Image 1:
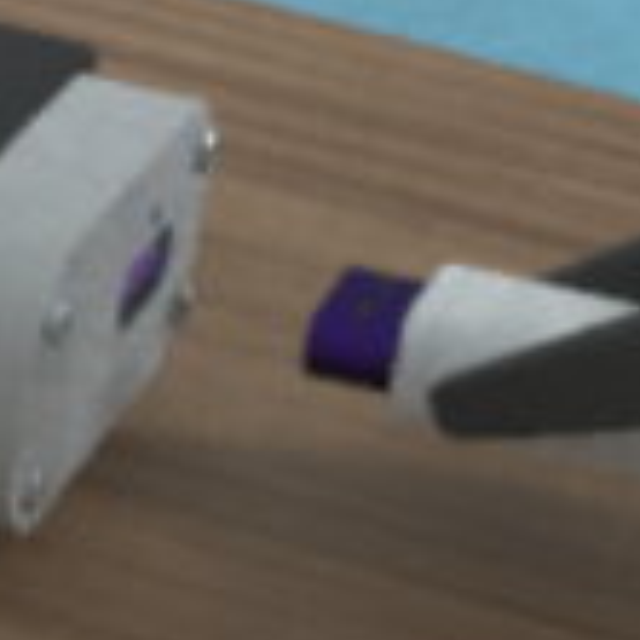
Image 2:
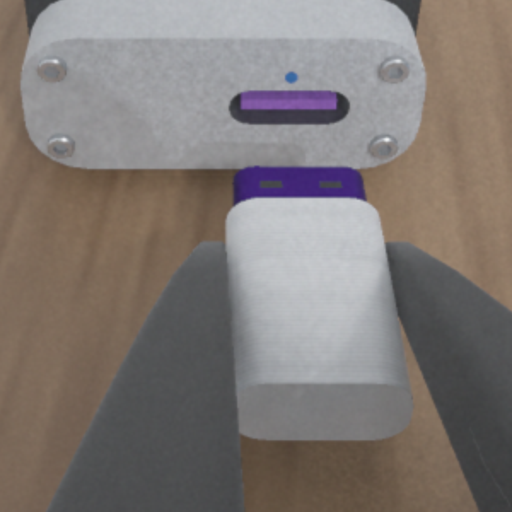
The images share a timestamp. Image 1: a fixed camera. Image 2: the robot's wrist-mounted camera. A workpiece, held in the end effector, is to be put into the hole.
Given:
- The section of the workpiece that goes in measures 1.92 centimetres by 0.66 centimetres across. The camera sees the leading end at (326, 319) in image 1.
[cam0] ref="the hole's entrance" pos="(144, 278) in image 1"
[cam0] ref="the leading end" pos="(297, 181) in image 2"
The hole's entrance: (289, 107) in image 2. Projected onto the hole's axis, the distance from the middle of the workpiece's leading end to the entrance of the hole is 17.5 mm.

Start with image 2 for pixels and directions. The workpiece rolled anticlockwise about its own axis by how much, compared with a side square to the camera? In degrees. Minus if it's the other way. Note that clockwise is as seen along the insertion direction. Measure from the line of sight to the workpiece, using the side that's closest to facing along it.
-7
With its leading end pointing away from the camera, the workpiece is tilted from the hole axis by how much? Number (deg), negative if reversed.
0
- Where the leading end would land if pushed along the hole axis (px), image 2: (289, 107)
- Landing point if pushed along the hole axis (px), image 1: (145, 277)
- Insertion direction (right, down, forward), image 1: [-0.94, -0.21, 0.25]
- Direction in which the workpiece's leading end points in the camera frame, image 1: [-0.94, -0.21, 0.26]
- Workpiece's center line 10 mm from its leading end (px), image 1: (430, 343)
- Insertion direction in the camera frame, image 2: [0.00, -0.60, 0.80]
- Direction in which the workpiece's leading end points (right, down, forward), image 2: [0.01, -0.59, 0.80]
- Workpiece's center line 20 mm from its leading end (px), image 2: (308, 286)
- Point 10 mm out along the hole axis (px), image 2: (293, 148)
